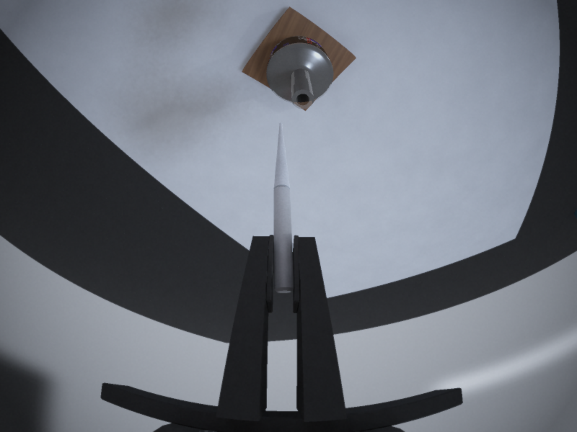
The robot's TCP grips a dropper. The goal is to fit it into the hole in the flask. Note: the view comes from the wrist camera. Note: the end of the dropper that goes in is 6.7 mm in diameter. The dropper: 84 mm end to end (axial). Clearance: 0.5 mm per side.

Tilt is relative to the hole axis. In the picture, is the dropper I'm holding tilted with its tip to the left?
Yes
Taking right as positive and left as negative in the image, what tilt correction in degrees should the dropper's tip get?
2°
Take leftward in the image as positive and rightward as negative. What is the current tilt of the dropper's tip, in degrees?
2°
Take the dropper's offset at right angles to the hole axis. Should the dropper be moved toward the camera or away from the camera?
toward the camera
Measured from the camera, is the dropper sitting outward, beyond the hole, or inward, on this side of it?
Outward
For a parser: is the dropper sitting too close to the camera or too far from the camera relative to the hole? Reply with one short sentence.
It is too far from the camera.
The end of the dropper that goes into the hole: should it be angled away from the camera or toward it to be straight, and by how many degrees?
Away from the camera, 11°
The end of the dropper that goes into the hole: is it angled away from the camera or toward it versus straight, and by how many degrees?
Toward the camera, 11°
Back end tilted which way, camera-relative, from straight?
Away from the camera.
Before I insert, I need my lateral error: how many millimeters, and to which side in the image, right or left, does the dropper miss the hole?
12.4 mm, left
